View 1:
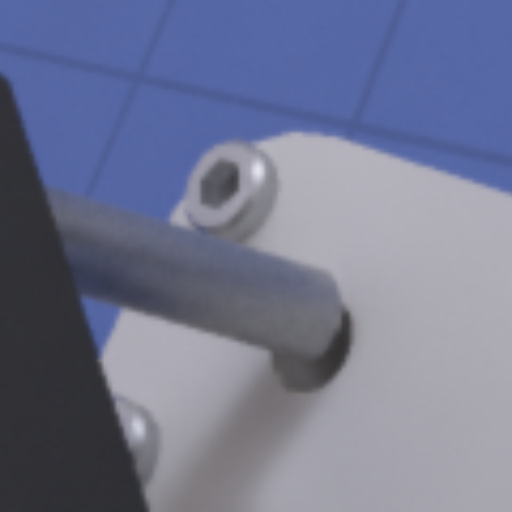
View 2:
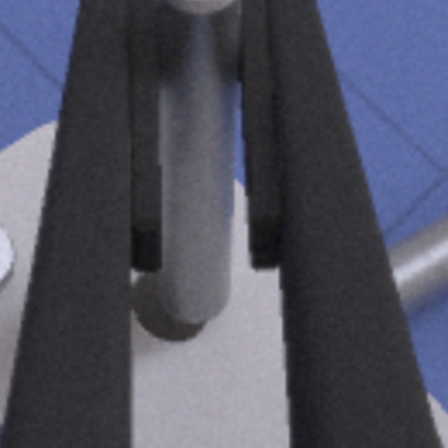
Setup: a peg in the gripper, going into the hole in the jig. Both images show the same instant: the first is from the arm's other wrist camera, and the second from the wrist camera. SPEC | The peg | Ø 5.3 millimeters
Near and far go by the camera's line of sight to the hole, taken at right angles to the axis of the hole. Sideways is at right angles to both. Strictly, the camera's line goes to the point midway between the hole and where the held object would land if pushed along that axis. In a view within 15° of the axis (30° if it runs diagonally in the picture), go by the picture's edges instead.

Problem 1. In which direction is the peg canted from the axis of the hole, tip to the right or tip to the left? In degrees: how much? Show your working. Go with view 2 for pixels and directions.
Tip at (194, 294)
30 mm back along its center line: (199, 15)
If it were straight, that would be at (350, 41)
The difference has a component of 141.4 px to the left
At about 15.92 px/mm, that's 141.4 / 15.92 = 8.9 mm
Its rear end leans asin(8.9 / 30) = 17° that way, so its tip points to the right
So: 17° right

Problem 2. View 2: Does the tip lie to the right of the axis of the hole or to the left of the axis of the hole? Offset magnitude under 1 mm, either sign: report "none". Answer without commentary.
Right

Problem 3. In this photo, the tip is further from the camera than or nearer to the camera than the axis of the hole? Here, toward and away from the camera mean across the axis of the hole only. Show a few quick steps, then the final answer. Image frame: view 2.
View 2: tip at (194, 294), hole at (169, 303)
View 1: tip at (323, 317), hole at (311, 343)
Let g be the gap along the axis, d the offset away from view 2's camera, and s the offset to the right in view 2
s ≈ 1.2 mm
In view 2 it looks 1.5 mm out along the axis: 0.59 g + 0.8 d - 0.01 s = 1.5
In view 1 it looks -1.6 mm across the axis (down is positive): -0.92 d - 0.38 s = -1.6
Solving: g = 0.9 mm, d = 1.2 mm
So: Further

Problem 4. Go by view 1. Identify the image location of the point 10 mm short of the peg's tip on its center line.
(173, 273)

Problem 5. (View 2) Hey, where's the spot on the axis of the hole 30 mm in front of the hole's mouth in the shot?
(322, 50)

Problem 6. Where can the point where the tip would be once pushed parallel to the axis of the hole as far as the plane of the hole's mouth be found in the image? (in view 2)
(190, 300)

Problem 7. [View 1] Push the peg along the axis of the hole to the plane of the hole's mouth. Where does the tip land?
(331, 323)

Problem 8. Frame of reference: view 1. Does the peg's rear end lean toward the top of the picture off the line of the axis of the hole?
No

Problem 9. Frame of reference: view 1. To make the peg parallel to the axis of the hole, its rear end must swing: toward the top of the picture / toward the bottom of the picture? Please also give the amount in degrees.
14° up
